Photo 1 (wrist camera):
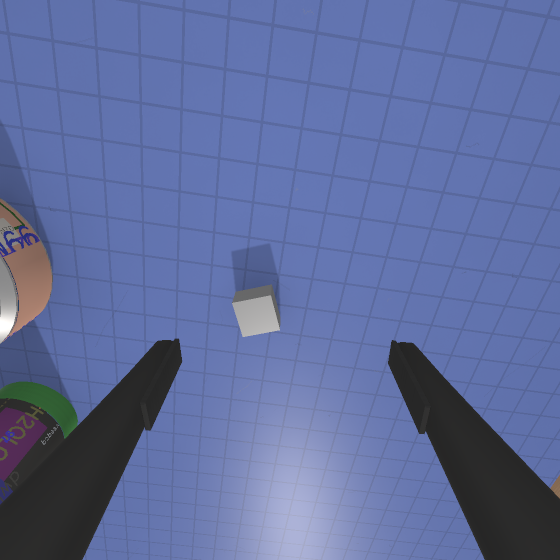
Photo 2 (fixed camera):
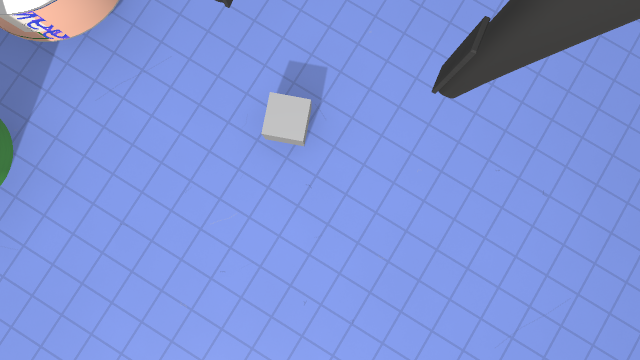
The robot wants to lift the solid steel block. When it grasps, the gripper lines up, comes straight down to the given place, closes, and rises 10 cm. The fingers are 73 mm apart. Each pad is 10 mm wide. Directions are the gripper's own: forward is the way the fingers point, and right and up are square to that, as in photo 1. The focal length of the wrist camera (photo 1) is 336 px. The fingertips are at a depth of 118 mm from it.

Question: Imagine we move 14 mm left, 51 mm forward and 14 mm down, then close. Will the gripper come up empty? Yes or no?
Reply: Yes
